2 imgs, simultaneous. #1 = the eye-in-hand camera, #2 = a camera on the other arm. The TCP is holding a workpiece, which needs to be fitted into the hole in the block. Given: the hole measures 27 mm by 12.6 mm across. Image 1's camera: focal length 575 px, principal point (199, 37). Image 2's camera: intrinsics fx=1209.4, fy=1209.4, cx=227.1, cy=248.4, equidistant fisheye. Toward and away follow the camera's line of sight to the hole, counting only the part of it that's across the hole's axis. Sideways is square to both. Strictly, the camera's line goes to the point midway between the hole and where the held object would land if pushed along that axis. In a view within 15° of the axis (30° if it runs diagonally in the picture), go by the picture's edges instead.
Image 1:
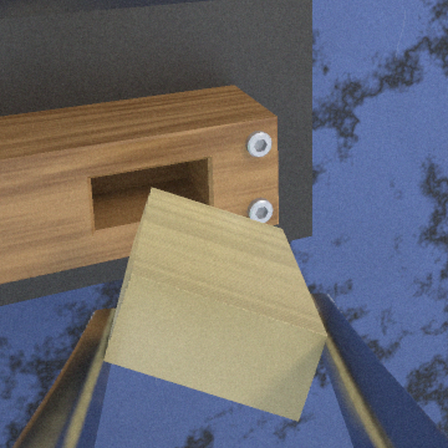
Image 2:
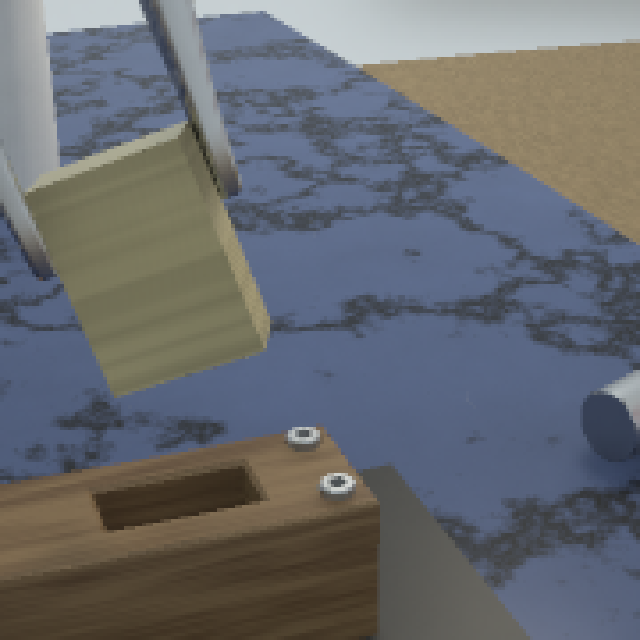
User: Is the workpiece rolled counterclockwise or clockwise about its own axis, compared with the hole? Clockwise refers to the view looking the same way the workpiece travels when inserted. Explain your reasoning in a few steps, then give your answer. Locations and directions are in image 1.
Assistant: Across its leading end, its midline runs from (141, 216) to (272, 257)
Matched to the hole, that would run from (138, 242) to (276, 232)
So it's rolled about 22° clockwise
Final answer: clockwise
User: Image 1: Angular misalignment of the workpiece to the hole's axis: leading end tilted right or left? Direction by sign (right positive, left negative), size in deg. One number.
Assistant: 11
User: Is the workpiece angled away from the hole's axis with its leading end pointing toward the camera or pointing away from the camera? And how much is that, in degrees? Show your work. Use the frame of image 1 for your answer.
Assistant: Leading end at (207, 237)
30 mm back along its center line: (213, 322)
If it were straight, that would be at (275, 346)
The difference has a component of 46.1 px toward the camera
At about 5.76 px/mm, that's 46.1 / 5.76 = 8.0 mm
Its back end leans asin(8.0 / 30) = 15° that way, so its leading end points away from the camera
Final answer: away, 15°
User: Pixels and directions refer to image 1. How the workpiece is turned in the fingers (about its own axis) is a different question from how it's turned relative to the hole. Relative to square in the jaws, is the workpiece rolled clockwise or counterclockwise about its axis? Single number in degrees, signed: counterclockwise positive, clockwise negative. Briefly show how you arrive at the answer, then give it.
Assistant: Across its leading end, its midline runs from (141, 216) to (272, 257)
Square in the fingers, that would run from (138, 242) to (276, 232)
So it's rolled about 22° clockwise
Final answer: -22
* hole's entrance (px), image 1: (153, 195)
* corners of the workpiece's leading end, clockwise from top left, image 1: (151, 187), (282, 228), (263, 286), (132, 245)
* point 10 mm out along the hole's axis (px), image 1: (164, 216)
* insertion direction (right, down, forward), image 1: [-0.30, -0.19, 0.93]
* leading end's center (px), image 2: (193, 360)
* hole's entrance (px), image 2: (176, 494)
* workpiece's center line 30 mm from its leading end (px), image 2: (122, 192)
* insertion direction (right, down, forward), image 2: [0.05, 0.93, 0.37]
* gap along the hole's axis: 23.8 mm
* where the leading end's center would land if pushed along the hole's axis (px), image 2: (202, 483)
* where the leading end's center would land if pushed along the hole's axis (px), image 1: (174, 183)
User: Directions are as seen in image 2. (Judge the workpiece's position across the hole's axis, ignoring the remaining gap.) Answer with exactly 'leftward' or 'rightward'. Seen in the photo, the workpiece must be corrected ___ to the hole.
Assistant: leftward
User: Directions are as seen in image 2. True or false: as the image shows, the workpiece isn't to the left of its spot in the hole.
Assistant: True
